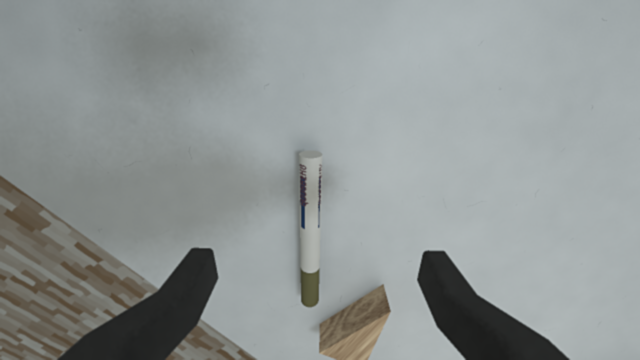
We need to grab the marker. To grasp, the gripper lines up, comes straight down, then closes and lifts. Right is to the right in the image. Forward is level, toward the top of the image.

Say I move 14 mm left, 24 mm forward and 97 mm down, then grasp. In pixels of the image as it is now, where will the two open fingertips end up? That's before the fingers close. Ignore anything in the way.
(240, 136) and (358, 137)

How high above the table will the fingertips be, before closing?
6 mm

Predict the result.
The fingers miss it, and close on air.

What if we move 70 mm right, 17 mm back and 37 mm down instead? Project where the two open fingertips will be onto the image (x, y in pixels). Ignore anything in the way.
(374, 240) and (522, 242)

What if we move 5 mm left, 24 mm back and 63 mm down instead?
(248, 223) and (373, 224)
